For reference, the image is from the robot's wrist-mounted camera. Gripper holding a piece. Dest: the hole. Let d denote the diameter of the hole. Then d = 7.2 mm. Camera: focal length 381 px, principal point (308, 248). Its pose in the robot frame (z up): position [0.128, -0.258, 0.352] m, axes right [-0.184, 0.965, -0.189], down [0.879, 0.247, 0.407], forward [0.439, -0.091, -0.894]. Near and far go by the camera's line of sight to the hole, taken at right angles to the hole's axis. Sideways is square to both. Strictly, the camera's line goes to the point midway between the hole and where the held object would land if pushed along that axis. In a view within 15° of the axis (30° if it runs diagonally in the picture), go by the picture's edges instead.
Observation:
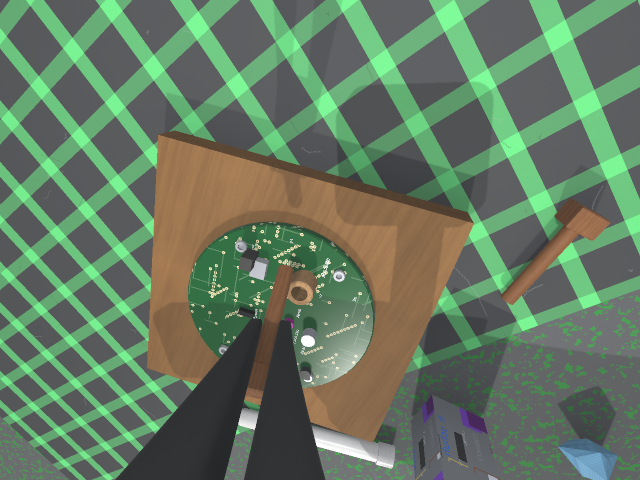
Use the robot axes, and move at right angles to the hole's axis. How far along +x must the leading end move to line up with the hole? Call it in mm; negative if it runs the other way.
12.7
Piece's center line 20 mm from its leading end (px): (273, 315)
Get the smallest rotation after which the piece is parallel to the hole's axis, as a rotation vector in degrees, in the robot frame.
[4, -31, 0]
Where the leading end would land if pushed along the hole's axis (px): (288, 263)
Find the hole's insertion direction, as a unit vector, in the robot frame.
[0.00, 0.00, -1.00]
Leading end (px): (286, 268)
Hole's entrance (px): (299, 293)
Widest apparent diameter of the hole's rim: 17 px
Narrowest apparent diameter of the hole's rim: 14 px
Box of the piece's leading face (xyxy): [278, 264, 293, 273]
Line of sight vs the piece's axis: 61°
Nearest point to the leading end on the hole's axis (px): (296, 299)
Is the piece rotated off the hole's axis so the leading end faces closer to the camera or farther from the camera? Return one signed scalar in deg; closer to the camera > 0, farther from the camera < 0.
30
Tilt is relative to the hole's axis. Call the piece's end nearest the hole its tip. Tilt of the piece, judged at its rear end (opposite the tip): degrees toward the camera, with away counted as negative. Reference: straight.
-30°
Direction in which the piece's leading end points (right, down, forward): [0.19, -0.82, 0.54]
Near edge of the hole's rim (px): (302, 287)
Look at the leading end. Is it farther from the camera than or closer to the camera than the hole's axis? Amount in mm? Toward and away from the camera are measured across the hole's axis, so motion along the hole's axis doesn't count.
11.1 mm closer
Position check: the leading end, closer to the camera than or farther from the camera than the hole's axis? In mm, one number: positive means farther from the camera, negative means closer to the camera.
-11.1
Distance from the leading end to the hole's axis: 14.3 mm
